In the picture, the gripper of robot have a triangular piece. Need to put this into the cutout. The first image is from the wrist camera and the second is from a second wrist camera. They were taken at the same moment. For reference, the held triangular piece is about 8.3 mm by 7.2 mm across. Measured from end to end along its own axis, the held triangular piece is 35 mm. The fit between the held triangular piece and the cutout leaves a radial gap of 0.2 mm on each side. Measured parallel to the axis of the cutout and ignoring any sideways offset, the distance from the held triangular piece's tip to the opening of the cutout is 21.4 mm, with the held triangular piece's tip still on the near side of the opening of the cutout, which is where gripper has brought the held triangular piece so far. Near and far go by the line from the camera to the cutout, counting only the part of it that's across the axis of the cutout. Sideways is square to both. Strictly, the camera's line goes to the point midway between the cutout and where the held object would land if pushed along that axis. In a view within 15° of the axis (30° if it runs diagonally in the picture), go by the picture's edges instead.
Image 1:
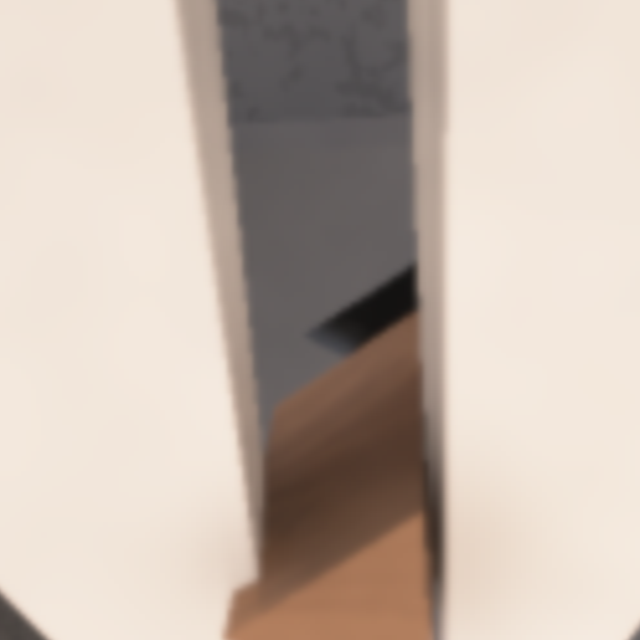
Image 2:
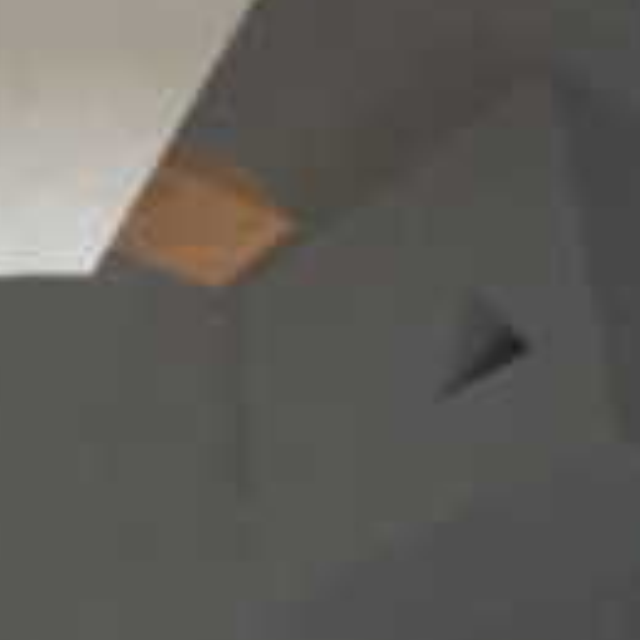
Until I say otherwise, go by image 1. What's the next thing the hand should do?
Tilt the triangular piece's rear end 2 degrees up in the image, pivoting on its tip. Shift the triangular piece 0.9 mm right. Then guide it straight in.
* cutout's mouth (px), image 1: (397, 331)
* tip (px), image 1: (376, 399)
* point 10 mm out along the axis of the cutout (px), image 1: (396, 364)
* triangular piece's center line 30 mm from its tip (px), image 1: (362, 590)
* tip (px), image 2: (252, 228)
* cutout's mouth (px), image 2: (479, 346)
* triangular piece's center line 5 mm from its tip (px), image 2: (191, 202)
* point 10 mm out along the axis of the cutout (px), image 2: (376, 300)
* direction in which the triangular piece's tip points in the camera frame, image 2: [0.86, 0.29, 0.42]
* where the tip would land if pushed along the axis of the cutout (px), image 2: (481, 334)
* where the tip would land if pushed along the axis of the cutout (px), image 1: (381, 325)
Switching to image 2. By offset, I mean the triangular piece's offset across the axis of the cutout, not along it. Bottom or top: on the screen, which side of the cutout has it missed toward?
top
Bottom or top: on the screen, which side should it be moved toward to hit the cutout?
bottom
